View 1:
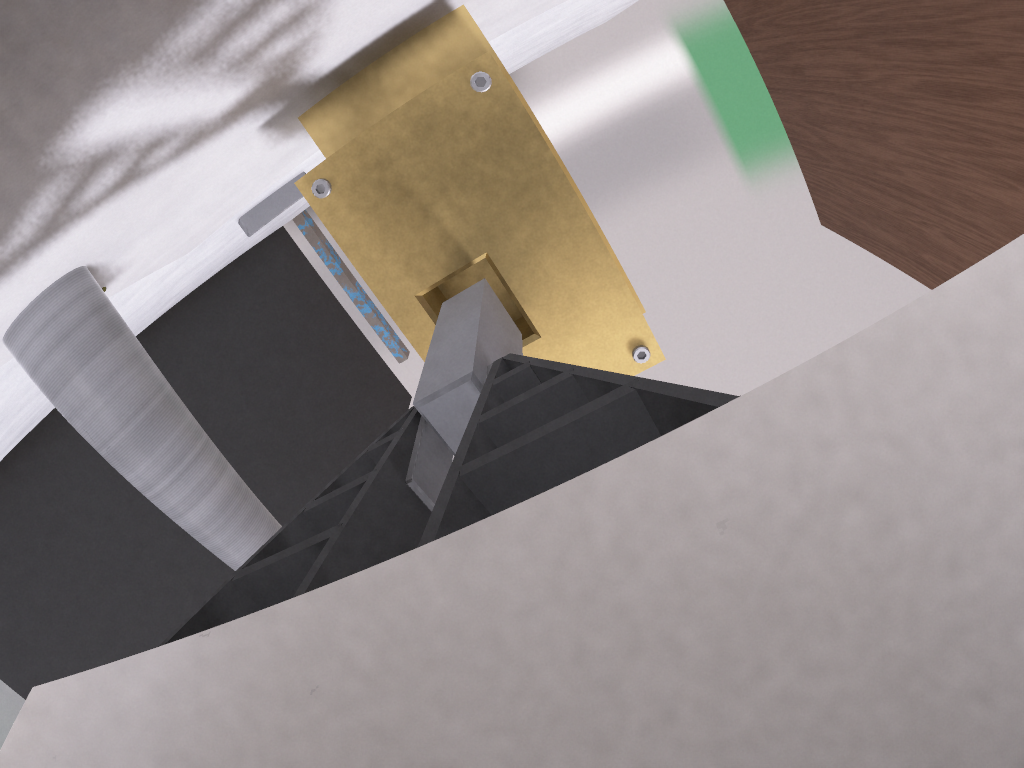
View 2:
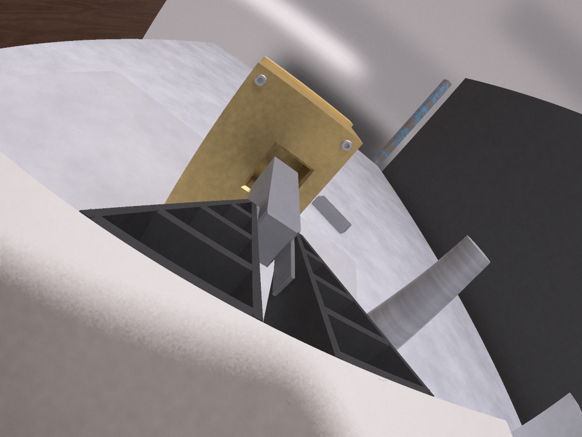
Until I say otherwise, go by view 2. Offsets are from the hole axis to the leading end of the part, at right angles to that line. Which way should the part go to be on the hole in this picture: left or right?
right
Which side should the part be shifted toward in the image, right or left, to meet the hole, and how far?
Right, 1.3 mm
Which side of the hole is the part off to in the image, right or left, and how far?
Left, 1.3 mm
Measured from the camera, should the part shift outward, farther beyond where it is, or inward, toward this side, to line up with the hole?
Outward
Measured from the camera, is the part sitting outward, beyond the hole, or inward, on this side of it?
Inward
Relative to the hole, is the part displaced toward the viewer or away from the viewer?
Toward the viewer
